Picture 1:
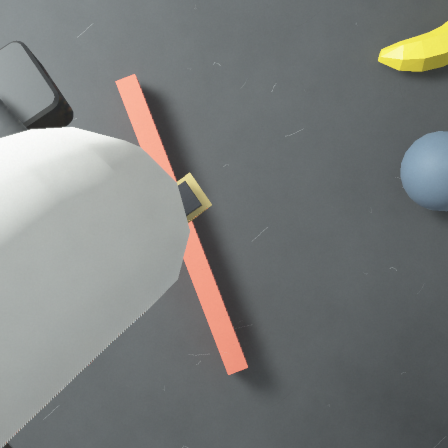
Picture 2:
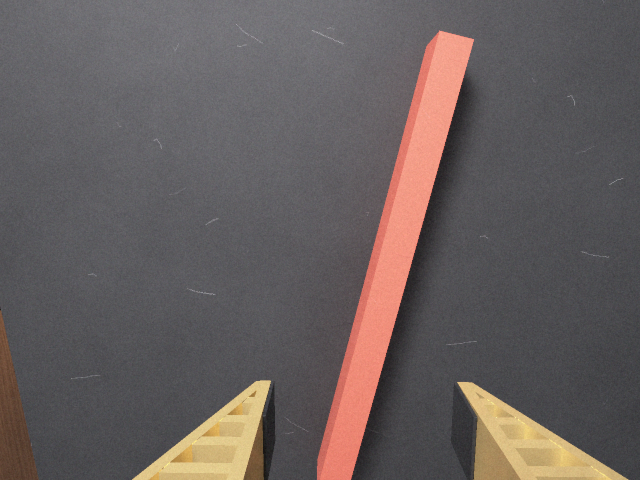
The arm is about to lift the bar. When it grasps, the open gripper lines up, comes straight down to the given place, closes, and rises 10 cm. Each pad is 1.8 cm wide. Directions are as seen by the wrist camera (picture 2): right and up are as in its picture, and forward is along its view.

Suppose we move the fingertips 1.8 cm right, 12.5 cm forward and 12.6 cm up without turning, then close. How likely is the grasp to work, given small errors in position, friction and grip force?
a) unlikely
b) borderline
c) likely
a
